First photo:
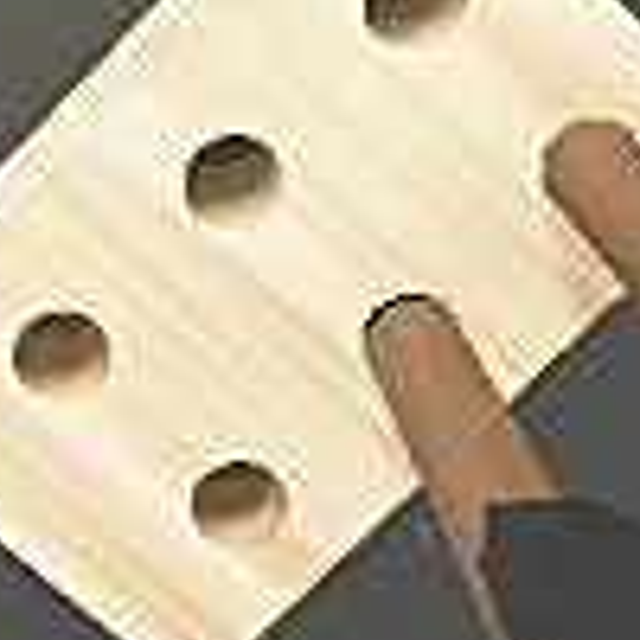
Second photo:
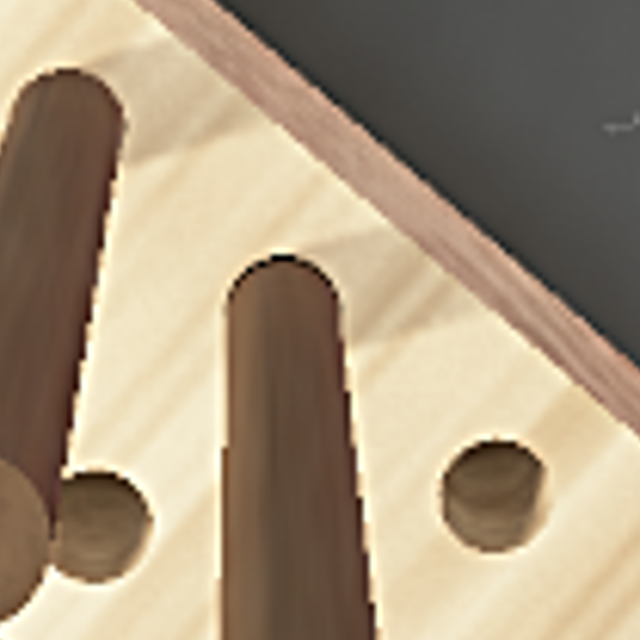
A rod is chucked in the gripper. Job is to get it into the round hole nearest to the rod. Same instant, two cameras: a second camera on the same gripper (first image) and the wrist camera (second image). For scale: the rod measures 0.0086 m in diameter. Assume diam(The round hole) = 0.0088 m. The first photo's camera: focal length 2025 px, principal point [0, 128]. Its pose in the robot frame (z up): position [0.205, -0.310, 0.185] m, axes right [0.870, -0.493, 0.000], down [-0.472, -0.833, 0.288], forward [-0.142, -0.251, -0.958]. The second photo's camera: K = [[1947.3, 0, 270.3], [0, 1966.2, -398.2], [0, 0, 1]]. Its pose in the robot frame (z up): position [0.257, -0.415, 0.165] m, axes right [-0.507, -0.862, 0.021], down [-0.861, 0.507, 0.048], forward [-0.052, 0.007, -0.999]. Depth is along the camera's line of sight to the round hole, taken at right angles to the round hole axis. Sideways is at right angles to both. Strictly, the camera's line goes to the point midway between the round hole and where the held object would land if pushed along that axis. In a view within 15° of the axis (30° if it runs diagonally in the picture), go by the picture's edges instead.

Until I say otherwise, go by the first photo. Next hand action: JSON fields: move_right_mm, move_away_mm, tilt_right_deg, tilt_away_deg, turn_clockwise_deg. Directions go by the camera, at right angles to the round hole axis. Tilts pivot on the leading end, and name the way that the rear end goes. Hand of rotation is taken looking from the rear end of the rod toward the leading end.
{"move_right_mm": -0.1, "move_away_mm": 0.0, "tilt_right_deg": 0, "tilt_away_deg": 0, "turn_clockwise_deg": 0}
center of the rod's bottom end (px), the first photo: [414, 345]
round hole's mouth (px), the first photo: [410, 340]
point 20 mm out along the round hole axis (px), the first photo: [460, 439]
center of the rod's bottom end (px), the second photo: [283, 318]
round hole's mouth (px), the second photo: [282, 312]
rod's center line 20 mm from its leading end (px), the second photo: [289, 446]
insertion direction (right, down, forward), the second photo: [-0.02, -0.05, 1.00]
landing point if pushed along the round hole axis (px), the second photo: [282, 311]
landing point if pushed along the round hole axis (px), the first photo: [411, 340]
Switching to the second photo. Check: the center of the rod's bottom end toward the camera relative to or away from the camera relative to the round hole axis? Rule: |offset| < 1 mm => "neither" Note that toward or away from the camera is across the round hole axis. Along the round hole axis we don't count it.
neither
